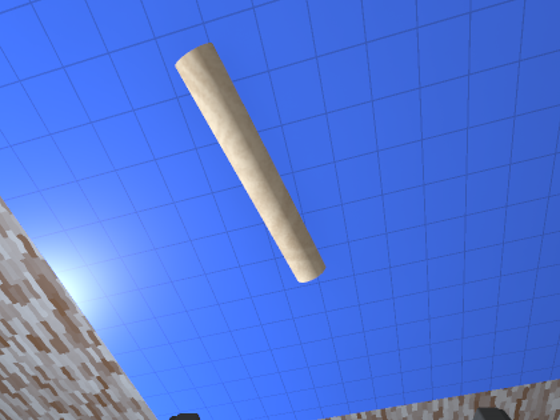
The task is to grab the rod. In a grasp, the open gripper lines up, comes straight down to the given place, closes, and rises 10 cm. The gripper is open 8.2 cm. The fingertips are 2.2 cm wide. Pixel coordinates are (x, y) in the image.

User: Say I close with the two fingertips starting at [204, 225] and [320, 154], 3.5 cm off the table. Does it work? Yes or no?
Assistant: No
